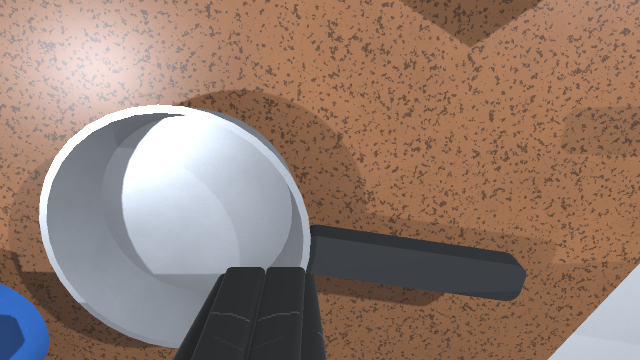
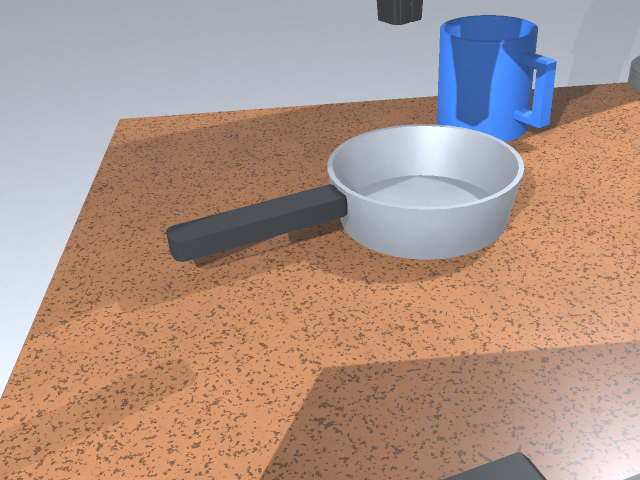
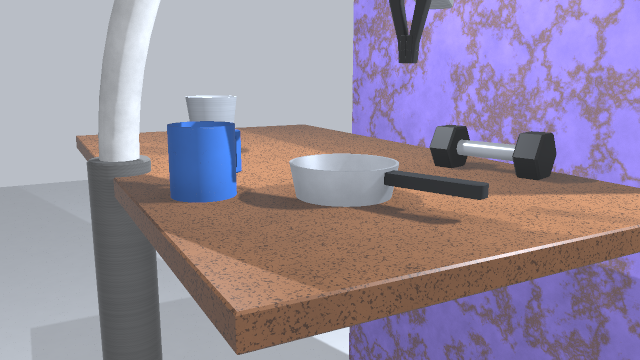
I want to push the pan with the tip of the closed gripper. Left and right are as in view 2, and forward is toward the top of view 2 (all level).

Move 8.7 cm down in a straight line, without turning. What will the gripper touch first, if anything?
Nothing
